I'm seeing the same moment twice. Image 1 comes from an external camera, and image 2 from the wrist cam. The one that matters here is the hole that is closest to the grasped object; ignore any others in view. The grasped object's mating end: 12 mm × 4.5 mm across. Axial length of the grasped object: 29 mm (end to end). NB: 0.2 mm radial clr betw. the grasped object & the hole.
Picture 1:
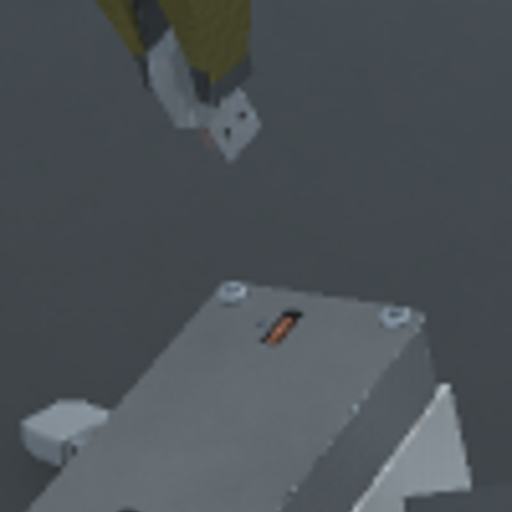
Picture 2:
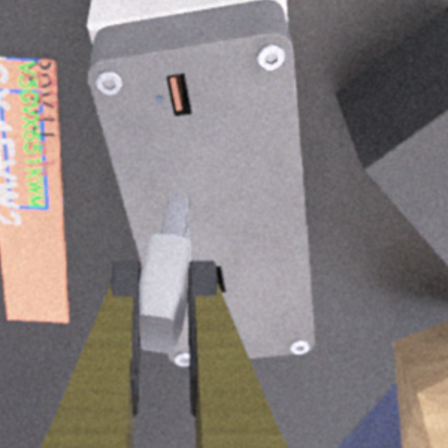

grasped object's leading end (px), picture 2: (179, 212)
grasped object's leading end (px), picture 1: (238, 144)
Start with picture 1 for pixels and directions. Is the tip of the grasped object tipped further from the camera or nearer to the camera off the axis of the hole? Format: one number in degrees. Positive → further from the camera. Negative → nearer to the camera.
2
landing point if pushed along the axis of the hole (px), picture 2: (179, 95)
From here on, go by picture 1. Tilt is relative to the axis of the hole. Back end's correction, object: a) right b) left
a
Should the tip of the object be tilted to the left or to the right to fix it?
The tip should be tilted to the left.
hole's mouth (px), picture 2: (179, 95)
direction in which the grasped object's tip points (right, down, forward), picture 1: [0.43, 0.80, 0.43]
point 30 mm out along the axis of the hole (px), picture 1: (253, 208)
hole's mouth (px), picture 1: (282, 327)
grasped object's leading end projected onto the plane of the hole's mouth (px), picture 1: (282, 327)
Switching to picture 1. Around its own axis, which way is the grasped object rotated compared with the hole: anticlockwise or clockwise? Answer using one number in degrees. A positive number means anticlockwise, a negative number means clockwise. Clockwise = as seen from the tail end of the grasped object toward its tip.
-11
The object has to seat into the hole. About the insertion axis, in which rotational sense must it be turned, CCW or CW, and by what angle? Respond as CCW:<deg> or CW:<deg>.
CCW:11
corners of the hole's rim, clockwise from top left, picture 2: (165, 75), (184, 72), (192, 114), (174, 117)
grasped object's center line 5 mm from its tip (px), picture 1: (228, 126)
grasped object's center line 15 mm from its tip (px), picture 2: (168, 271)
